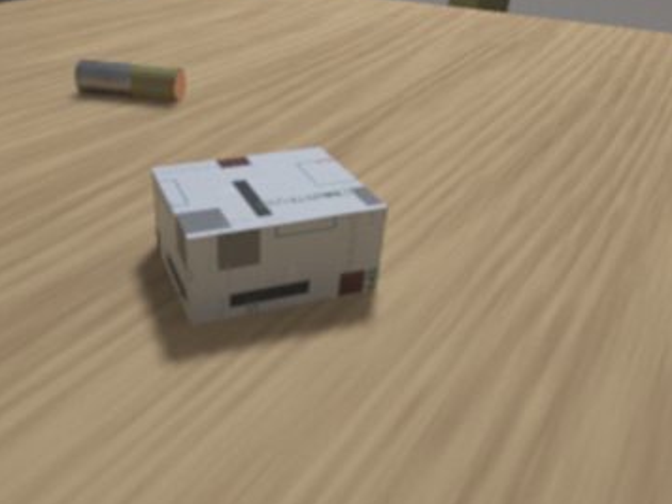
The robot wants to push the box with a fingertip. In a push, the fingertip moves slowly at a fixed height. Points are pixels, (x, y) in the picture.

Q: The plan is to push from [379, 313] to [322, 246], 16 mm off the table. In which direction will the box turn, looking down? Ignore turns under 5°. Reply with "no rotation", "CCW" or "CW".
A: CCW
